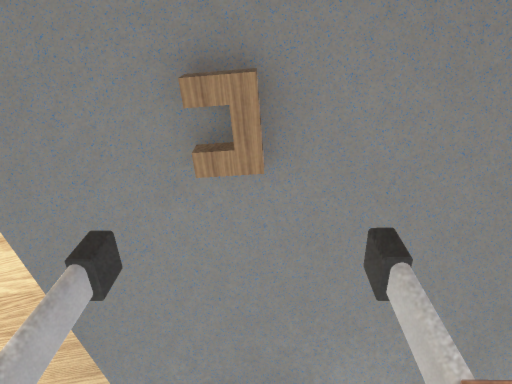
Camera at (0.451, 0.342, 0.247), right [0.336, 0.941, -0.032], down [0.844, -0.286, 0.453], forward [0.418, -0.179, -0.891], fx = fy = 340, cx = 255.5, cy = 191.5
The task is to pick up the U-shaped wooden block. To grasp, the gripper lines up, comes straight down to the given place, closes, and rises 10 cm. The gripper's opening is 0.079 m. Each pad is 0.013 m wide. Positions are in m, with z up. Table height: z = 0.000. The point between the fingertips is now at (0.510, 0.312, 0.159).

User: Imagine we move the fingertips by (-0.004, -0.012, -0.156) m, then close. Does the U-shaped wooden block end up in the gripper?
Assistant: Yes.

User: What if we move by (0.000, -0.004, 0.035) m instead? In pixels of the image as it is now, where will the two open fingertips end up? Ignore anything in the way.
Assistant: (47, 343) and (388, 345)

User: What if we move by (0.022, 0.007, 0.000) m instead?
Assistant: (168, 293) and (399, 293)

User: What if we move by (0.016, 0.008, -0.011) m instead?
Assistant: (171, 261) and (389, 259)

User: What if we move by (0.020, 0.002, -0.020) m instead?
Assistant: (166, 256) and (366, 255)

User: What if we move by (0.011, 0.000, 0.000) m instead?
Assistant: (134, 273) and (371, 272)

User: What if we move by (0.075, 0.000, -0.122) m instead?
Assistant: (234, 228) and (343, 226)

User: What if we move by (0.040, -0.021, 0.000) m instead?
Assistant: (123, 344) and (330, 345)

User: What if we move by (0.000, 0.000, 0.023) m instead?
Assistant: (85, 301) and (387, 301)
